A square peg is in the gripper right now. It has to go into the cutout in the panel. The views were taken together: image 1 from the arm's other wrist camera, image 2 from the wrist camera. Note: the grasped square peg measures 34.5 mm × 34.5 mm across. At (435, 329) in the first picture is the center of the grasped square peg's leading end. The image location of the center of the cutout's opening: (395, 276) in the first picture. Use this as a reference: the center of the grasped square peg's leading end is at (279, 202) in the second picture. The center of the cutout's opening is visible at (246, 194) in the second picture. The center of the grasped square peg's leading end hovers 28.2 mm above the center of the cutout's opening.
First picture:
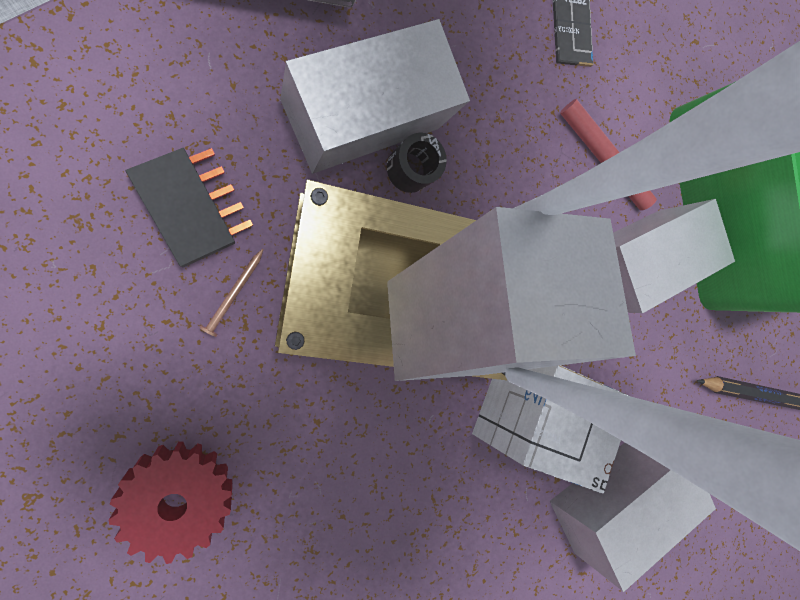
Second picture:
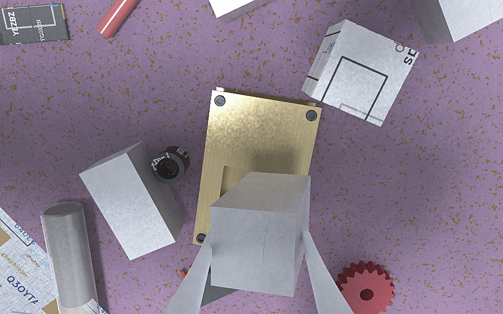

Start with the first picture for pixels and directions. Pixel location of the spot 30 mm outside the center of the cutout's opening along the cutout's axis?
(421, 273)

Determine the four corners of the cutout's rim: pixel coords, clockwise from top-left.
(361, 226), (440, 243), (427, 324), (347, 312)

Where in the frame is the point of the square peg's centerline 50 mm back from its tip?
(523, 299)

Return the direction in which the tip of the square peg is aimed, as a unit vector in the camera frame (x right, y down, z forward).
[-0.39, 0.22, 0.89]

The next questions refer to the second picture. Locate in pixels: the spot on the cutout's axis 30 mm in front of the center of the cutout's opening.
(244, 213)

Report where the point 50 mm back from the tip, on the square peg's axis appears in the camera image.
(260, 235)

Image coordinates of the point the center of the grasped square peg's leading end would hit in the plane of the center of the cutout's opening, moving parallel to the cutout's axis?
(276, 186)

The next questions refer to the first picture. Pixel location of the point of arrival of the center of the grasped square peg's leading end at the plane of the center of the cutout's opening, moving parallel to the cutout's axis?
(409, 324)

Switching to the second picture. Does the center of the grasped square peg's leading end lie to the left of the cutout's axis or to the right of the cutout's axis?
Right

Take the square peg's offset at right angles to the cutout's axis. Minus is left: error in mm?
19.9 mm

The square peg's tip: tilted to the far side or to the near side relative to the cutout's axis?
Far side

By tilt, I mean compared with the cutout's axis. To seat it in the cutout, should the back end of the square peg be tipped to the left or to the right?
right

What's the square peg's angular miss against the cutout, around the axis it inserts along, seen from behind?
9 degrees counterclockwise

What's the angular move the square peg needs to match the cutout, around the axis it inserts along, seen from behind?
9 degrees clockwise

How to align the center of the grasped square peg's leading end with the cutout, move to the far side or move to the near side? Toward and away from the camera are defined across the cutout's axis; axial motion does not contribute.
Far side

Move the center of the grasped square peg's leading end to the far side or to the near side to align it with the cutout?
Far side

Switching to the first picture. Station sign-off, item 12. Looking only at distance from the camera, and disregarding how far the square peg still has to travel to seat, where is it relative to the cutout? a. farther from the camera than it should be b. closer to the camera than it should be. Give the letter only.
a

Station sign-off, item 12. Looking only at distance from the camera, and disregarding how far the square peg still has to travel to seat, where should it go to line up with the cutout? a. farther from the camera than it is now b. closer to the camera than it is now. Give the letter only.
b
